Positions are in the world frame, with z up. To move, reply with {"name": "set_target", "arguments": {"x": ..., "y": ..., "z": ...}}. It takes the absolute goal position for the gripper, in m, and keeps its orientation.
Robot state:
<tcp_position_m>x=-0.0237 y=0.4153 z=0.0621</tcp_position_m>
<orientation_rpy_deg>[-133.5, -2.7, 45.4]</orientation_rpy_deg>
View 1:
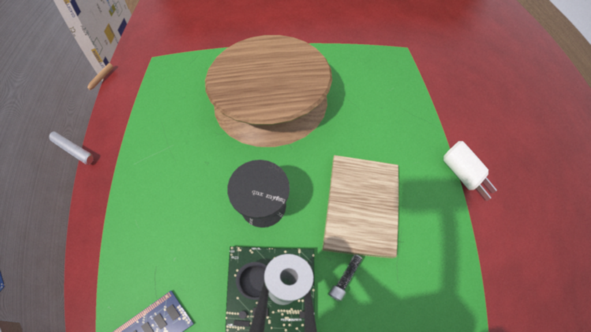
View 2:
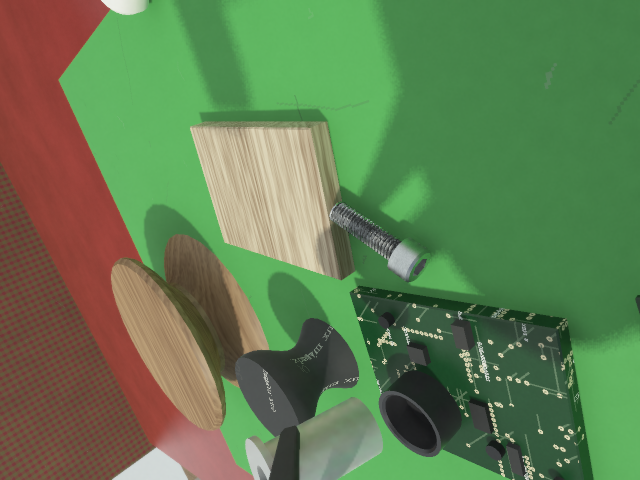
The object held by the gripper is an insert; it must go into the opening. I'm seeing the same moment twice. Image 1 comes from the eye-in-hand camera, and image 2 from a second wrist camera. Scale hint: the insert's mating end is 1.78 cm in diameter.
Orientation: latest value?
[-133.5, -2.7, 45.4]
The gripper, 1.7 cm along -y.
{"name": "set_target", "arguments": {"x": -0.0237, "y": 0.3983, "z": 0.0621}}
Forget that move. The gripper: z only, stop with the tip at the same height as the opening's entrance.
{"name": "set_target", "arguments": {"x": -0.0237, "y": 0.4153, "z": 0.0394}}
